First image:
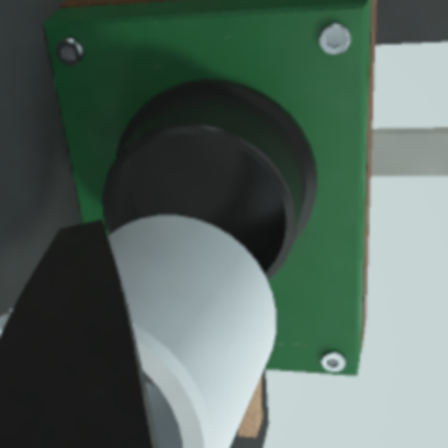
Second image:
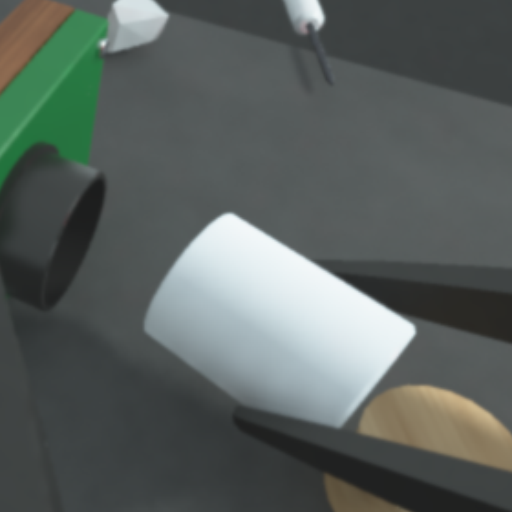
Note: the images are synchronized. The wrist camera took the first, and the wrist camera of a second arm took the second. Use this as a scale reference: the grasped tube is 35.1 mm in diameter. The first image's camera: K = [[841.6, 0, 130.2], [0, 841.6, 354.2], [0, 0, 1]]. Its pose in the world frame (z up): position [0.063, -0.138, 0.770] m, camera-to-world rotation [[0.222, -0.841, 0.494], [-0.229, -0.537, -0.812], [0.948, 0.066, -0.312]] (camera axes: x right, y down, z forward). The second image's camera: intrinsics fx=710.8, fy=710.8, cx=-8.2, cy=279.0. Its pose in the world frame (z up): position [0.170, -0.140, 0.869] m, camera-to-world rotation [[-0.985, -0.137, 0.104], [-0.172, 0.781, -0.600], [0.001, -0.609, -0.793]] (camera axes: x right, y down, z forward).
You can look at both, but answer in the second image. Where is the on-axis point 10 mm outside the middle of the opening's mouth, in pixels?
[111, 258]
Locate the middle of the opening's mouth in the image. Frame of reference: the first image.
[195, 219]
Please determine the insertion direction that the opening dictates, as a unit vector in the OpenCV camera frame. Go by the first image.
[0.29, -0.61, 0.74]
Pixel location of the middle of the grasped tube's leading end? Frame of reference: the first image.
[173, 316]
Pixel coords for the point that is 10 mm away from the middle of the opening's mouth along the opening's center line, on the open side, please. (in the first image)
[183, 245]
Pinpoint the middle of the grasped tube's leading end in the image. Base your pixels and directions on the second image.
[190, 275]
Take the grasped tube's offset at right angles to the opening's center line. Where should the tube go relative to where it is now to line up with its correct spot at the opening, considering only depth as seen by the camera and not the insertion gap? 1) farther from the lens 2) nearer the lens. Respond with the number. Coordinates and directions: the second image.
1
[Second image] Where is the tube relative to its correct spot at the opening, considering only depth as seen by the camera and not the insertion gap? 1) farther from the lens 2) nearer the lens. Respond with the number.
2
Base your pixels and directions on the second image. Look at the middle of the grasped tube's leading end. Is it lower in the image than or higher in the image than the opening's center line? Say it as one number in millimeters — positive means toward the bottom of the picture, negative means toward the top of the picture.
-3.5
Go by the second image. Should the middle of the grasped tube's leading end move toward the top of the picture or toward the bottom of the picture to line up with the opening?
down
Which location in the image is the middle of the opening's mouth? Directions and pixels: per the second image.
[75, 243]
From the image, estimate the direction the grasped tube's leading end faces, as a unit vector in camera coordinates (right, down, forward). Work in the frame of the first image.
[0.31, -0.37, 0.88]
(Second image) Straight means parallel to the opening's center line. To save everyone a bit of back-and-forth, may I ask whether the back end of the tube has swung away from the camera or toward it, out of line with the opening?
Toward
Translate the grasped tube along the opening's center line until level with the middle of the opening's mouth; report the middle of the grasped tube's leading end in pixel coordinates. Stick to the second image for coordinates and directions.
[80, 230]
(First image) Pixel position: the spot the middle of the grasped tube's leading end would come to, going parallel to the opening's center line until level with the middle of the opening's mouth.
[210, 229]
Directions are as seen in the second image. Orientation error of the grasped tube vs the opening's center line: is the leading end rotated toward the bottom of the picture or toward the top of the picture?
up
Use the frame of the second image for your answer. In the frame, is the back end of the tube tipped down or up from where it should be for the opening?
down
